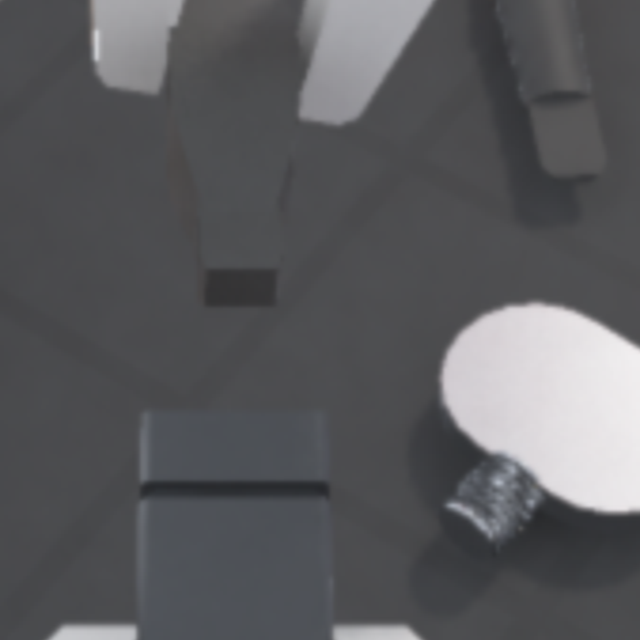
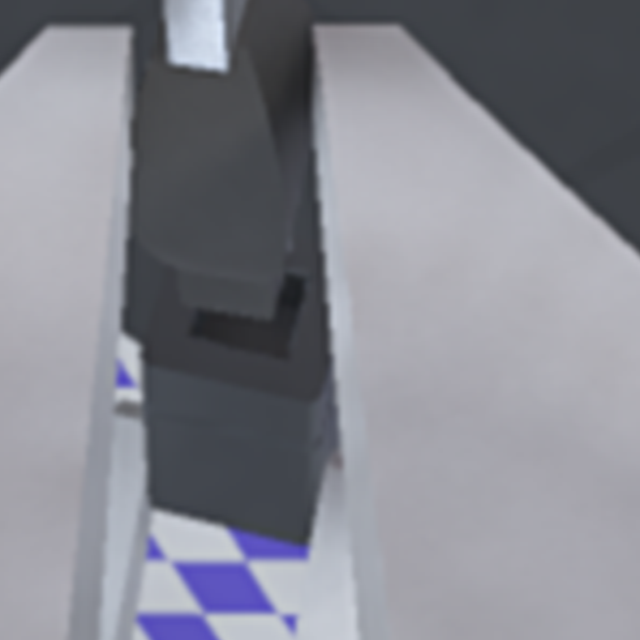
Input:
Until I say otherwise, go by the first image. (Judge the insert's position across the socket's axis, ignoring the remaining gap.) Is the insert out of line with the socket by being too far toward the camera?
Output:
Yes

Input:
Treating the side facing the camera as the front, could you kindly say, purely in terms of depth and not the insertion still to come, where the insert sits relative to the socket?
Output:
In front of it

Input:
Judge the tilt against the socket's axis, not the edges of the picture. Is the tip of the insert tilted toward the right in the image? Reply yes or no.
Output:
yes
